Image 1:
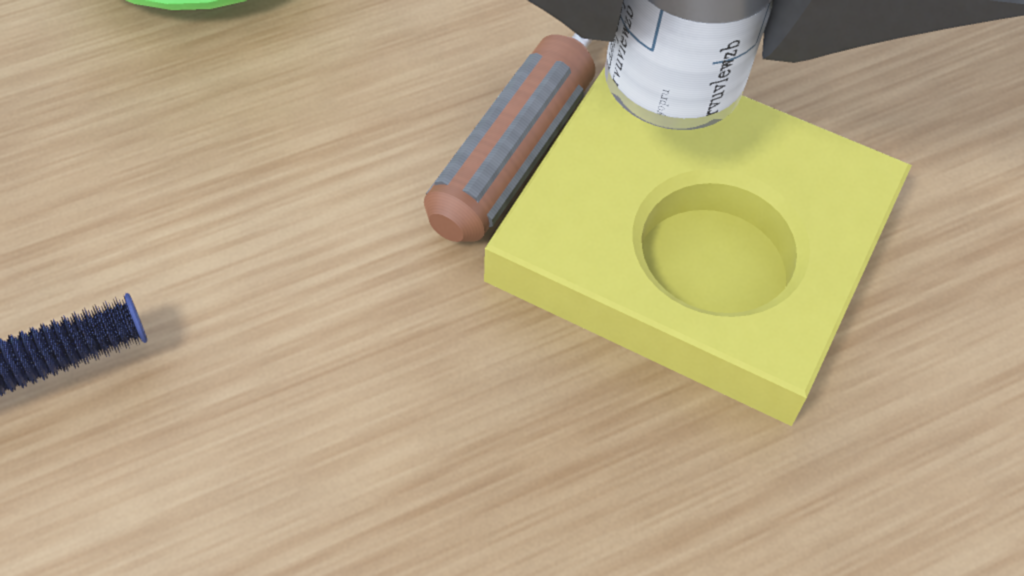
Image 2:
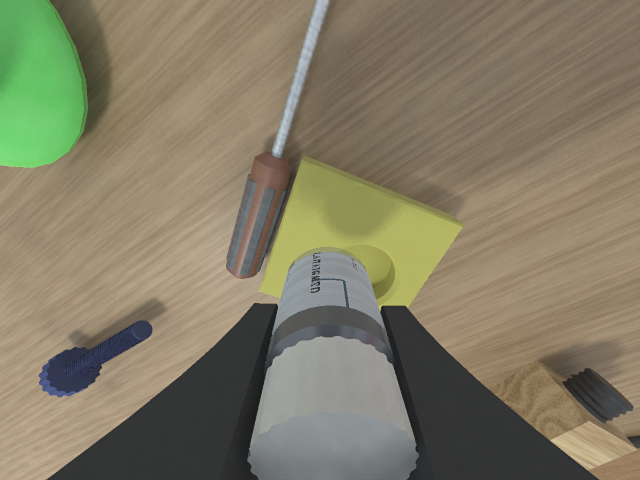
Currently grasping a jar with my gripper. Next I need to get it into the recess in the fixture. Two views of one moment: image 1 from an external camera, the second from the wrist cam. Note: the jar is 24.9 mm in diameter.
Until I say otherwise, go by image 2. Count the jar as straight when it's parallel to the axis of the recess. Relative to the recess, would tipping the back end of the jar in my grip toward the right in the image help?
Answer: No
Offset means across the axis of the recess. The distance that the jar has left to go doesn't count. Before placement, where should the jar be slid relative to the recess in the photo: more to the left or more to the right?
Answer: It should be slid more to the right.
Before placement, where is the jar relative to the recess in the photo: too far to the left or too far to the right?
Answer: It's too far to the left.
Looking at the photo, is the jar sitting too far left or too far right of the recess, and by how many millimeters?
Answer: Too far left, 12 mm
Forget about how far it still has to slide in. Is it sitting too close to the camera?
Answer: Yes
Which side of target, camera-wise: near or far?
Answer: Near.
